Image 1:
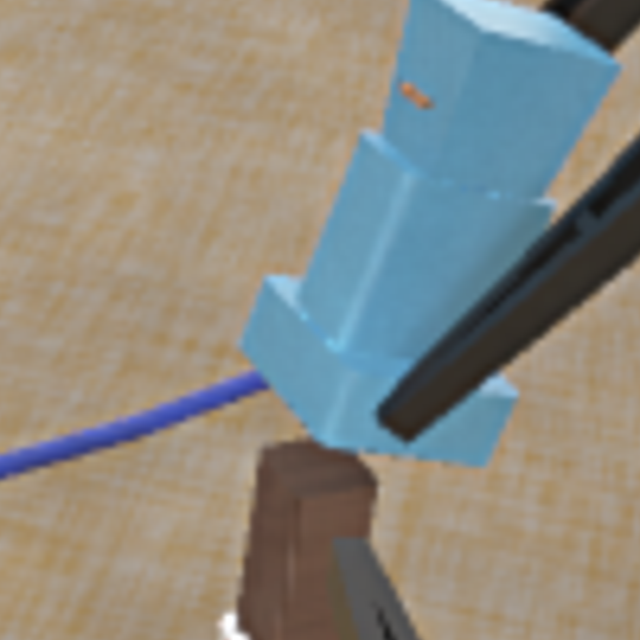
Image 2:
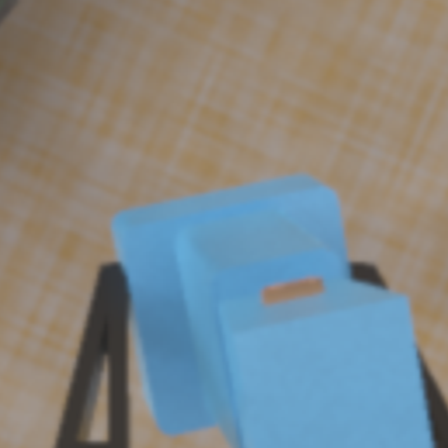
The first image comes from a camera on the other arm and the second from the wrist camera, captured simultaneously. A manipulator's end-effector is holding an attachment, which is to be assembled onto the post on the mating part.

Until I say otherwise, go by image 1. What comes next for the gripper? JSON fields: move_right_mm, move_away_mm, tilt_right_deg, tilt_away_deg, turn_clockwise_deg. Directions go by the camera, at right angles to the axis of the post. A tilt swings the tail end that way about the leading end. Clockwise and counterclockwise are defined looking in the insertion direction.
{"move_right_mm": -3.4, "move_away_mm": 0.0, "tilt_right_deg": -13, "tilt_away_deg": -12, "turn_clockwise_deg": -3}

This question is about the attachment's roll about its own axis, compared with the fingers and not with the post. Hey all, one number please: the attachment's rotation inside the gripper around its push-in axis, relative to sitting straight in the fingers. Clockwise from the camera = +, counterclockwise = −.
-11°

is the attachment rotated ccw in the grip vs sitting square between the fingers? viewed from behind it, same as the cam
yes
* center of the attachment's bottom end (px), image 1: [361, 406]
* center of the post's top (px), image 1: [319, 465]
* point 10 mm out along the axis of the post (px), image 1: [331, 388]
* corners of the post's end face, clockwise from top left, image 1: [255, 447], [338, 431], [383, 484], [298, 501]
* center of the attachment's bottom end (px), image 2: [230, 291]
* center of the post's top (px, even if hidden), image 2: [234, 265]
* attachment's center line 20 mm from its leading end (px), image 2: [272, 342]
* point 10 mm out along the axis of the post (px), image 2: [241, 260]
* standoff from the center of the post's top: 8 mm
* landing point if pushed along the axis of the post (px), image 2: [224, 294]
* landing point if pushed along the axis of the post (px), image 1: [350, 470]
